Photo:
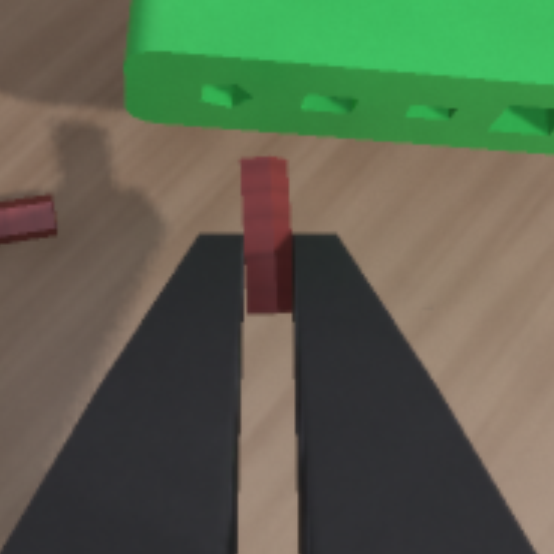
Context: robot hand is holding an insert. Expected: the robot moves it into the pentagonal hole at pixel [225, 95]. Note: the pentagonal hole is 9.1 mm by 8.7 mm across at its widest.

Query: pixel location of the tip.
(261, 160)
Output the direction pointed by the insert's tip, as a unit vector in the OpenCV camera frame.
[-0.05, -0.97, 0.22]
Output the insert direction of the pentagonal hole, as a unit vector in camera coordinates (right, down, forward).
[0.03, -0.92, 0.39]
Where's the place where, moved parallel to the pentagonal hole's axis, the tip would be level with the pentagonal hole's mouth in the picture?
(263, 109)
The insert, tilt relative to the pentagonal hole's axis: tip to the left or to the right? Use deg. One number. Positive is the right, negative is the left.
-6
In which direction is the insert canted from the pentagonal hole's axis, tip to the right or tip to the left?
left
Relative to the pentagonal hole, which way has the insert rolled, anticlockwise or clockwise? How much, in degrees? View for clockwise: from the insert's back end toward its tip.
Hard to tell from this view: probably between 4° clockwise and 25° anticlockwise. I'd look again from closer, or from another side.
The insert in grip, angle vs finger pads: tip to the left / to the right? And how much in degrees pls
3° left
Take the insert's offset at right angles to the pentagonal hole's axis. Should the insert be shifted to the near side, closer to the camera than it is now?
Yes
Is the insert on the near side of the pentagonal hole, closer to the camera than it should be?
No
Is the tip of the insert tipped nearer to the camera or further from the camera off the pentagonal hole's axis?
nearer
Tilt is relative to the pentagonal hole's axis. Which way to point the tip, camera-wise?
Away from the camera.
